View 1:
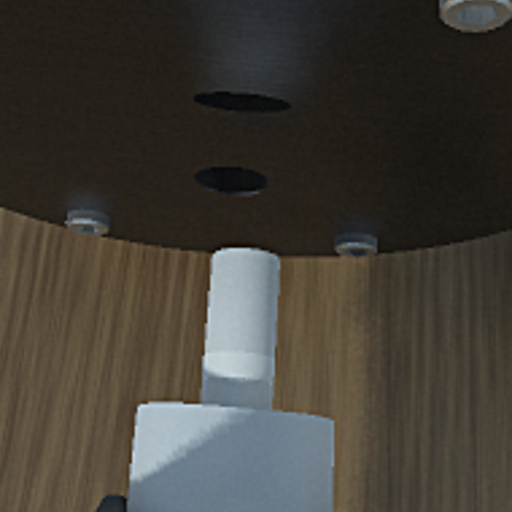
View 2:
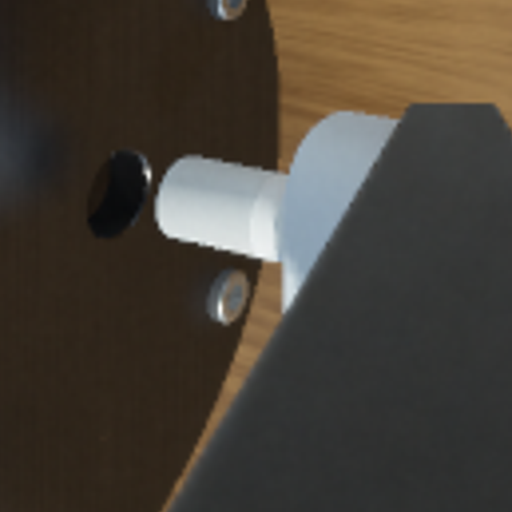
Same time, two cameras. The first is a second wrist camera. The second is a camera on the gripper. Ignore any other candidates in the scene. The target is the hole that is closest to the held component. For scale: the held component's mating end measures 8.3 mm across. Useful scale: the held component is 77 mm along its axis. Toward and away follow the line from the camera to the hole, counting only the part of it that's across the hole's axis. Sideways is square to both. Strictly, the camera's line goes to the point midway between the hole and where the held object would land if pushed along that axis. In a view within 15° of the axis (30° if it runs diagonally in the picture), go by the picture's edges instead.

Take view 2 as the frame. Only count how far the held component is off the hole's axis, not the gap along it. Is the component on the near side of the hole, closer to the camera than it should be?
Yes
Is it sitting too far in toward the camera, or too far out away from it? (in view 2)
Too far in toward the camera
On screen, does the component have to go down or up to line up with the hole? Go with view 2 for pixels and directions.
Down
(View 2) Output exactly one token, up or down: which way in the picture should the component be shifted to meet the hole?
down
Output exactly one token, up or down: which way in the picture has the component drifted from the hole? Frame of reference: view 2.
up
